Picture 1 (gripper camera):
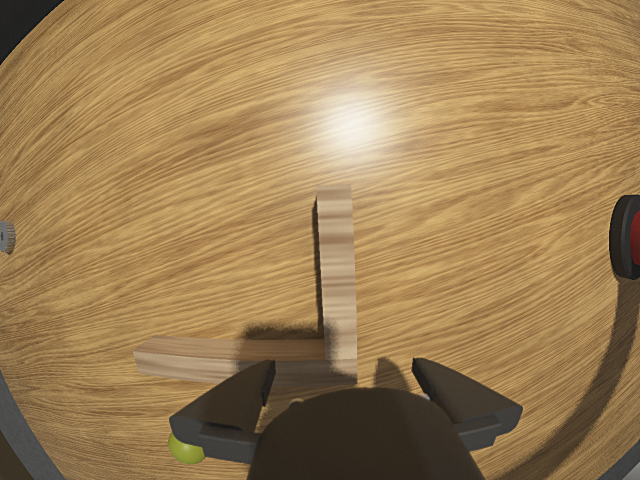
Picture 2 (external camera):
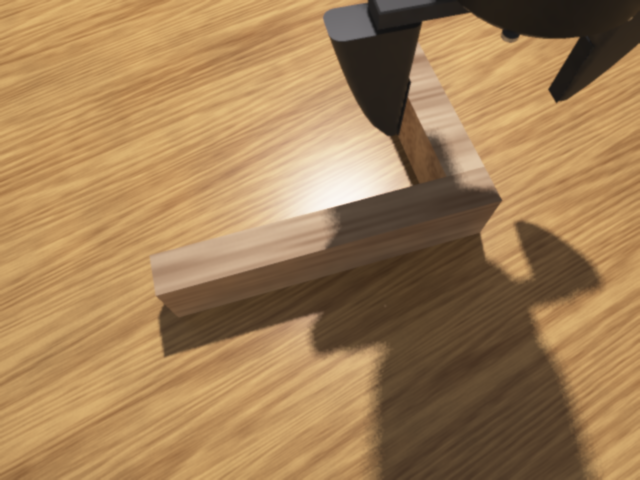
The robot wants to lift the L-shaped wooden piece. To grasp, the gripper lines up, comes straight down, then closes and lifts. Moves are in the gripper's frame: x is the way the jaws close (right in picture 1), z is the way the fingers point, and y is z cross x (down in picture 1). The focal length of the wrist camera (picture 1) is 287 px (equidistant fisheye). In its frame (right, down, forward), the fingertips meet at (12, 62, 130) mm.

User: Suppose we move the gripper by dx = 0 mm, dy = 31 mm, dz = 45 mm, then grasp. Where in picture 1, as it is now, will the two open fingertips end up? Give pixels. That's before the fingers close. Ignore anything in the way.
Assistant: (287, 373) and (388, 372)

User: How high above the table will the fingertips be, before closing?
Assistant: 17 mm

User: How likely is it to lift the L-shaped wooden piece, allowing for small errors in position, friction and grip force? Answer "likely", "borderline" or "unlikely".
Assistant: unlikely

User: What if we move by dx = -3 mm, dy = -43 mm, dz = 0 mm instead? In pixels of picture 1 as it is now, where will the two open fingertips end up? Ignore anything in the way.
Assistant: (265, 281) and (413, 281)

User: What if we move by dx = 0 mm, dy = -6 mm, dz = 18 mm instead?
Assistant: (280, 340) and (404, 339)

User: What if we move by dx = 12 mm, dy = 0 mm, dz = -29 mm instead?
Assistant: (293, 400) and (455, 391)

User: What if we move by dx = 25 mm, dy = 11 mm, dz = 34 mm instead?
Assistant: (325, 356) and (432, 351)

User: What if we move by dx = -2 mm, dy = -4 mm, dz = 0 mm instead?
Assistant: (271, 358) and (409, 356)

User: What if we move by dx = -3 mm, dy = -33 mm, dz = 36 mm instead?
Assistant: (277, 286) and (394, 285)

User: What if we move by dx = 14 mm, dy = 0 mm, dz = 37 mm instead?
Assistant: (308, 338) and (417, 335)
